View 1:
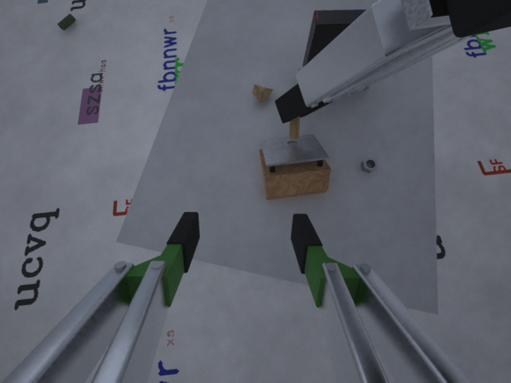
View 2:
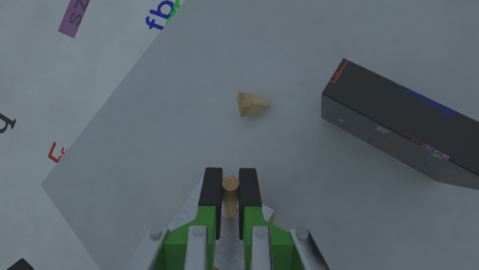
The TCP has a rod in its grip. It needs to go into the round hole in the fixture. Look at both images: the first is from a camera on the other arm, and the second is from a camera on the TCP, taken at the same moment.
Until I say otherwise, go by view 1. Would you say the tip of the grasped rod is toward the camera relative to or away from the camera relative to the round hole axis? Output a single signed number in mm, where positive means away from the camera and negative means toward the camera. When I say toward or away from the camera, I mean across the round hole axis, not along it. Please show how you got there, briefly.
View 1: tip at [294, 137], round hole at [292, 142]
View 2: tip at [230, 210], round hole at [230, 210]
Let g be the gap along the axis, d the offset away from view 1's camera, and s the offset to the right in view 1
s ≈ 1.7 mm
In view 1 it looks 5.1 mm out along the axis: 0.89 g + 0.45 d = 5.1
In view 2 it looks -0.5 mm across the axis (right is positive): 0.74 d + 0.68 s = -0.5
Solving: g = 6.9 mm, d = -2.2 mm
=> -2.2
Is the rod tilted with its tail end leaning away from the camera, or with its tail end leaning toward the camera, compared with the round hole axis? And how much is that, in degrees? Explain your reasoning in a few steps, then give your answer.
If it were straight, the rod would be seen about 64° from end-on
It's seen about 66° from end-on
Its tail end leans 66 - 64 = 2° away from the camera, so its tip points toward the camera
=> away, 2 degrees
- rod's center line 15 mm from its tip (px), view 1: [294, 121]
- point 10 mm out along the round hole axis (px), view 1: [292, 133]
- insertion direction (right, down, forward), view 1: [0.09, 0.79, 0.61]
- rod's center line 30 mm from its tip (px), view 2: [230, 188]
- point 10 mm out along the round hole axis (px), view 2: [230, 204]
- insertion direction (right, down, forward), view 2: [0.00, 0.59, 0.81]
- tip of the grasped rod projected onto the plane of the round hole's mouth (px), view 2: [230, 214]
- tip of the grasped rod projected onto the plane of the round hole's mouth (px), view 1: [294, 144]
